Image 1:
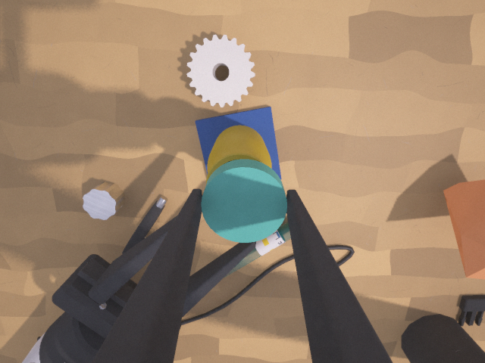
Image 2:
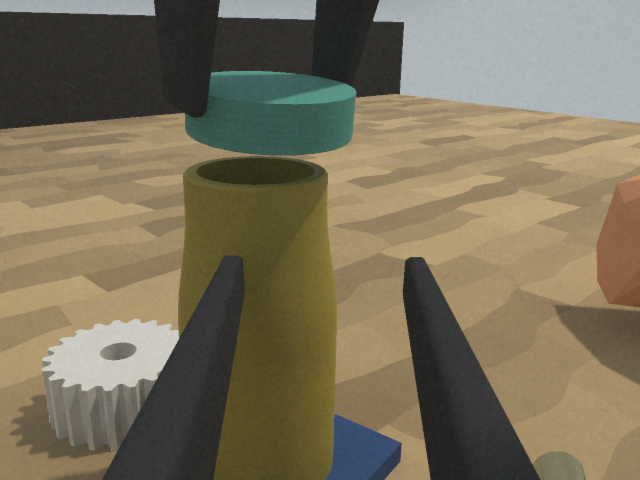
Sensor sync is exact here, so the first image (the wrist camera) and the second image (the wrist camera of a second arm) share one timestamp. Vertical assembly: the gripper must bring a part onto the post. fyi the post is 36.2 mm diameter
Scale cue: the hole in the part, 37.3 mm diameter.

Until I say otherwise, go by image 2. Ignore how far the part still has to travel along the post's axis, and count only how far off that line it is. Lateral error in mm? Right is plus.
3.5 mm
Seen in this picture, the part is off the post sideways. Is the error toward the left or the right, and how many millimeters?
Toward the right, 3.5 mm
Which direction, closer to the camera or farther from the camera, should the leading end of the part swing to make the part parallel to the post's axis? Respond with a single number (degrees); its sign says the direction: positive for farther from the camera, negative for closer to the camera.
-5
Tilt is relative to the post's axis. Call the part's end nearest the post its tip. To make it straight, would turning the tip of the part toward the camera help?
Yes
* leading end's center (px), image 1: (244, 196)
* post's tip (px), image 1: (239, 186)
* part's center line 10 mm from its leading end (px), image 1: (244, 206)
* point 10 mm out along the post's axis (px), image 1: (239, 192)
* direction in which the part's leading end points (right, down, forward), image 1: [0.02, -0.40, 0.91]
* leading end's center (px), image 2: (269, 131)
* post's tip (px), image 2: (256, 170)
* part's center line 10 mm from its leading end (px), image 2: (271, 90)
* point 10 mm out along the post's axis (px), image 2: (255, 130)
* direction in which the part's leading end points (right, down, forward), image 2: [-0.07, 0.91, 0.41]
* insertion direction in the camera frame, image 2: [-0.02, 0.94, 0.33]
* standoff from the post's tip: 9.6 mm
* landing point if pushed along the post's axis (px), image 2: (270, 170)
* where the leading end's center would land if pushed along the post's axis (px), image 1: (244, 190)
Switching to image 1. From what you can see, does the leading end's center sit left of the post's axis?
no
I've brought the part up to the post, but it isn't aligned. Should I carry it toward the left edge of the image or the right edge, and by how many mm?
The left edge, 2.6 mm
